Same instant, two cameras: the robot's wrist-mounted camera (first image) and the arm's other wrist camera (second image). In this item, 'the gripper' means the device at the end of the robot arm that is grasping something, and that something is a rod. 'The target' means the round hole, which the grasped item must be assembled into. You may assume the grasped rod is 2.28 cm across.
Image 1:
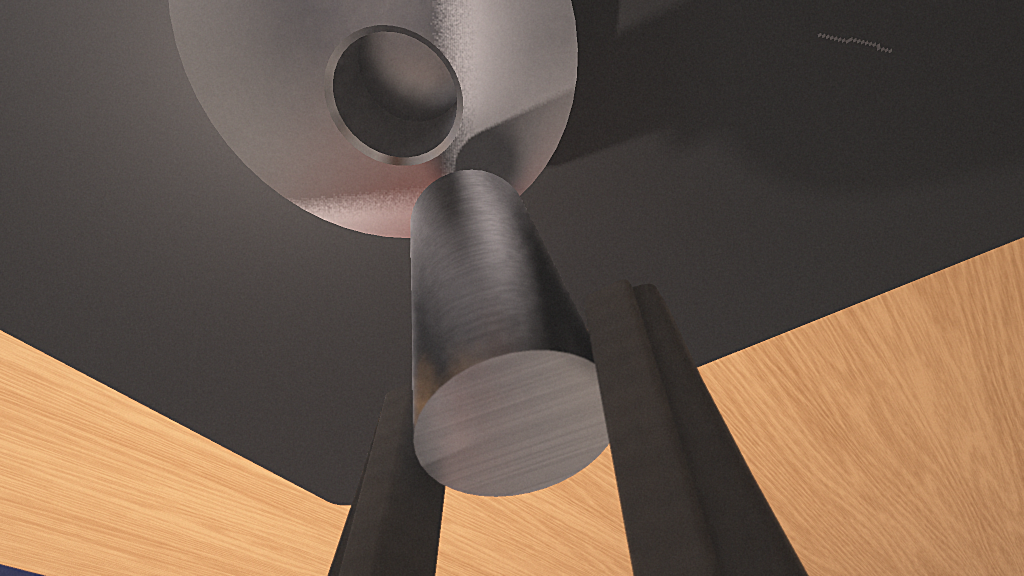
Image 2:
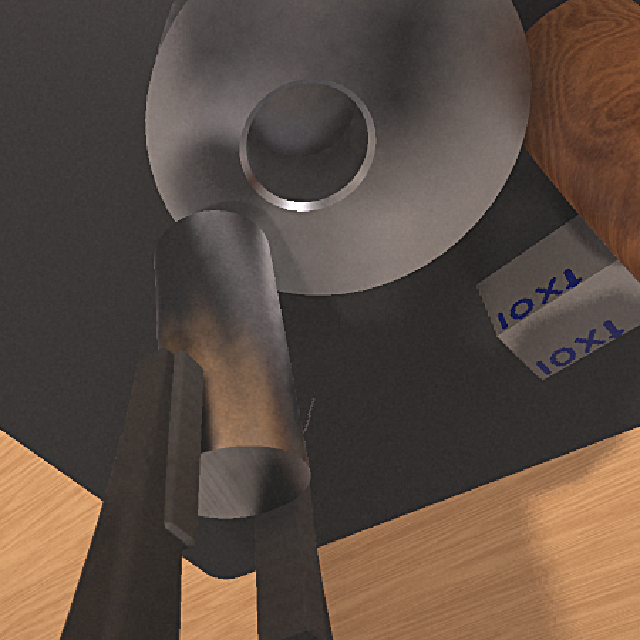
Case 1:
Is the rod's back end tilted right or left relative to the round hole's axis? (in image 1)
Right
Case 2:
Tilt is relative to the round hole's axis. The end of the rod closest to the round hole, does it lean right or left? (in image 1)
It leans left.
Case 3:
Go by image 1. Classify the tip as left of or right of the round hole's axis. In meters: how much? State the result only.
Right, 0.0200 m
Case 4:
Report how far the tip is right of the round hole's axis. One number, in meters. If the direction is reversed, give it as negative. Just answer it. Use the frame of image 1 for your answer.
0.0200
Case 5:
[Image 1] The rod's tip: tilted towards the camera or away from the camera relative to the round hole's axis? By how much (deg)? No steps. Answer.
Away, 9°
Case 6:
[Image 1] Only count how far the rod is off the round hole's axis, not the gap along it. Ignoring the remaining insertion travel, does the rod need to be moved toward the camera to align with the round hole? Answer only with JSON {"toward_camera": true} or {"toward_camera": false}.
{"toward_camera": true}
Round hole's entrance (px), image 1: x=394, y=101
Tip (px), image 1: x=469, y=226
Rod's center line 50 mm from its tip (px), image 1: x=519, y=423
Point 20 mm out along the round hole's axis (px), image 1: x=372, y=142
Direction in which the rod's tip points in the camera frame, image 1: [-0.18, -0.54, 0.82]
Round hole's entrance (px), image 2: x=307, y=149
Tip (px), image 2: x=212, y=257
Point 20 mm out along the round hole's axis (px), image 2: x=314, y=200
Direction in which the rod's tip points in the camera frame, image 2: [-0.09, -0.82, 0.57]
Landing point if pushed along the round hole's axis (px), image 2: x=214, y=218
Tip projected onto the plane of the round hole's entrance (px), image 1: x=473, y=190
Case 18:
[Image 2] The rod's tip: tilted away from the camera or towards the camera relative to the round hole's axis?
Towards
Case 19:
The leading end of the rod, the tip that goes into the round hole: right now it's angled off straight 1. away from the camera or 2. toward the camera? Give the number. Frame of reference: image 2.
2
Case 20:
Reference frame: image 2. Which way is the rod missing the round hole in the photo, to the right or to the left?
It's missing it to the left.
